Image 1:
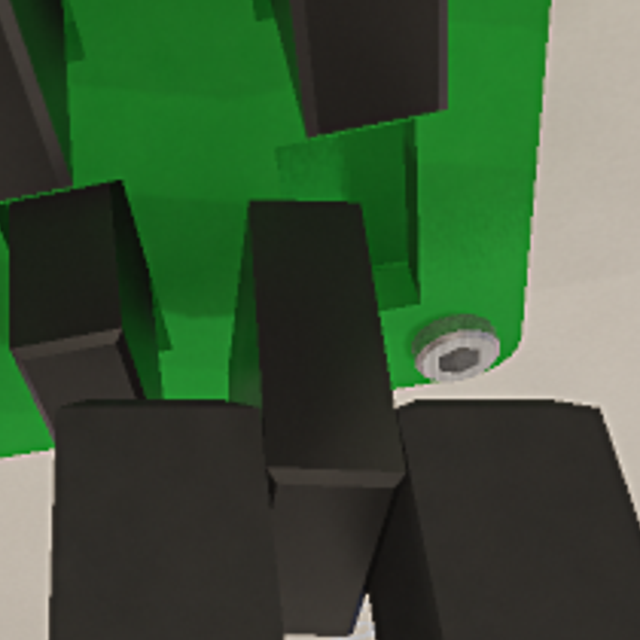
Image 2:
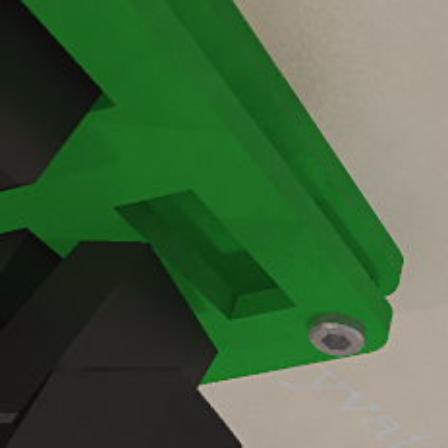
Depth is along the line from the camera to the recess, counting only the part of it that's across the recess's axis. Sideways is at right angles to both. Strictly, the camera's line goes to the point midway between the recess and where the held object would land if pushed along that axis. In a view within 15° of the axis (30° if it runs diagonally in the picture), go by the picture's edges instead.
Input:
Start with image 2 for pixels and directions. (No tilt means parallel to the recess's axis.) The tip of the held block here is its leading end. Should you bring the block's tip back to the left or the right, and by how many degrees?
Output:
The left, 7°
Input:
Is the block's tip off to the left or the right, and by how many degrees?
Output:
The right, 7°
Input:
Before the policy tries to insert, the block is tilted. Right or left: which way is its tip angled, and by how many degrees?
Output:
Right, 7 degrees
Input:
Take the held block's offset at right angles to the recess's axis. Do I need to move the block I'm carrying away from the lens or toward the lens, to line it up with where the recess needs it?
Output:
I need to move it toward the lens.
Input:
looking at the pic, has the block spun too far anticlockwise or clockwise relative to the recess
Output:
clockwise
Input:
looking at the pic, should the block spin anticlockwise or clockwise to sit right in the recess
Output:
anticlockwise
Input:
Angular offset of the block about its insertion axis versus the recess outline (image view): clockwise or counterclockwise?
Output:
clockwise
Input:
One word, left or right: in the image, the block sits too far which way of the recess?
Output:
left
